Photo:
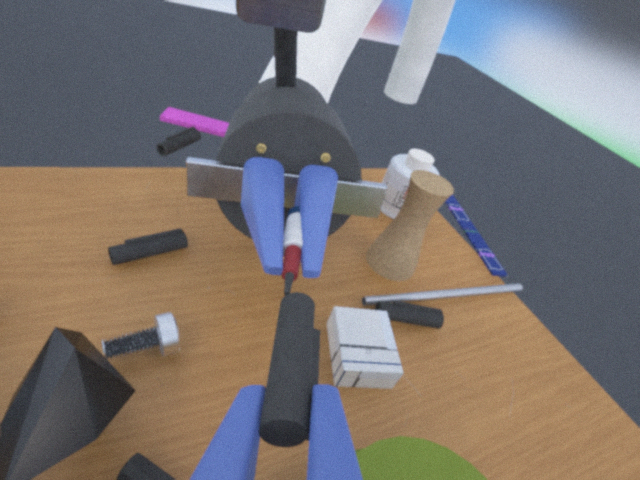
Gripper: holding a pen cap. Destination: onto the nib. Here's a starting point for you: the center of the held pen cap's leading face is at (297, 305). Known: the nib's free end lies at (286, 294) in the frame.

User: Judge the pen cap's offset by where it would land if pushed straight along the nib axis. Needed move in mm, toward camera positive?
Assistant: 1 mm
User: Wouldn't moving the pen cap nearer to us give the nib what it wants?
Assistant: Yes
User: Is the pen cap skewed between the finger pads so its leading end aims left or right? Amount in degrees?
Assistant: 0°
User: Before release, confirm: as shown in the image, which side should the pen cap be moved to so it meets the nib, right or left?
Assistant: Left
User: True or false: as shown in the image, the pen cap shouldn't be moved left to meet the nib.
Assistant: False
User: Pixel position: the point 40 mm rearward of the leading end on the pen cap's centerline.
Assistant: (286, 405)
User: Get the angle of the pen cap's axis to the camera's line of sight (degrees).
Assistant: 42°
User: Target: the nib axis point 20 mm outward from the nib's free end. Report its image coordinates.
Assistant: (280, 335)
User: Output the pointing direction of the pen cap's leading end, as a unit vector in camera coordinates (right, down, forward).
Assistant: [0.02, -0.55, 0.84]
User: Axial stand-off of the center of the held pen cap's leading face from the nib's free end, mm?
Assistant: 3 mm
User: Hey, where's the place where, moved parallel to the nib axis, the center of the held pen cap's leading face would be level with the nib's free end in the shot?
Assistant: (298, 298)
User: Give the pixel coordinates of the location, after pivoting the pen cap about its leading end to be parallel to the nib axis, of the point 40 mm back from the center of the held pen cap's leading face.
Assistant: (286, 405)
